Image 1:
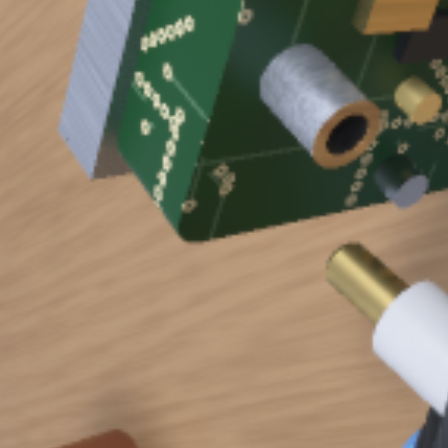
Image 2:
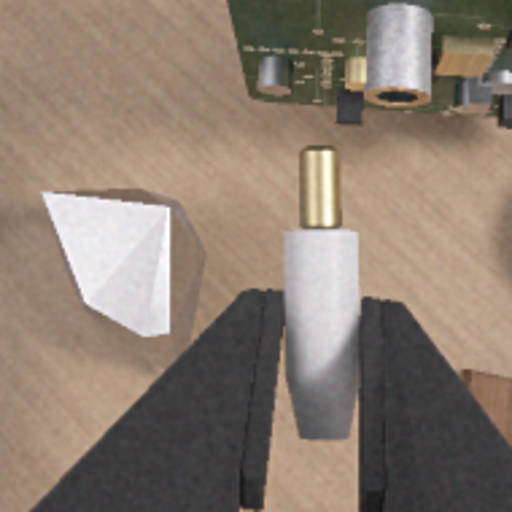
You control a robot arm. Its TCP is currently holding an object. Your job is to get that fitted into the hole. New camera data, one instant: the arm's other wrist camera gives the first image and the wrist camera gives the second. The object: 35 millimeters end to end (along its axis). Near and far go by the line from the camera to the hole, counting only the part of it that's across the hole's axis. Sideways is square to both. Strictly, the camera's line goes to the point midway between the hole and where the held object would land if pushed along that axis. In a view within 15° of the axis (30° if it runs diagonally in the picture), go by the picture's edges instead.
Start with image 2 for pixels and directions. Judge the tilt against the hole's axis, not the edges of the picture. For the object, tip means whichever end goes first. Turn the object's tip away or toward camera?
away

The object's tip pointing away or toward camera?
toward

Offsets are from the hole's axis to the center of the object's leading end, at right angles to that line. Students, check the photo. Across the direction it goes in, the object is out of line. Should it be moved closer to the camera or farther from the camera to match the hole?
Farther

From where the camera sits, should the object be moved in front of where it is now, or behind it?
behind

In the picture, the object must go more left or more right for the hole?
More right

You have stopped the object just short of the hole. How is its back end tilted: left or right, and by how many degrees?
Right, 4°
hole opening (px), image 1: [347, 134]
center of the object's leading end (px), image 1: [340, 258]
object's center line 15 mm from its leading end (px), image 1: [432, 342]
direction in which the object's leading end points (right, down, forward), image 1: [-0.67, -0.44, 0.59]
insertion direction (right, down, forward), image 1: [-0.59, -0.52, 0.62]
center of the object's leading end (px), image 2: [319, 147]
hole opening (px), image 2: [397, 96]
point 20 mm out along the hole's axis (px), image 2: [392, 244]
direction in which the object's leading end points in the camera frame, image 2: [0.00, -0.96, 0.29]
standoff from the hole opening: 9 mm
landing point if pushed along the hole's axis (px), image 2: [323, 84]
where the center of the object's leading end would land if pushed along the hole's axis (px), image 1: [298, 209]

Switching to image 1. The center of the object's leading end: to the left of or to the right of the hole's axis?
left

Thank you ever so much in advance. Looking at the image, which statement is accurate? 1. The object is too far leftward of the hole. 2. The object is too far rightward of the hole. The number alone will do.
1
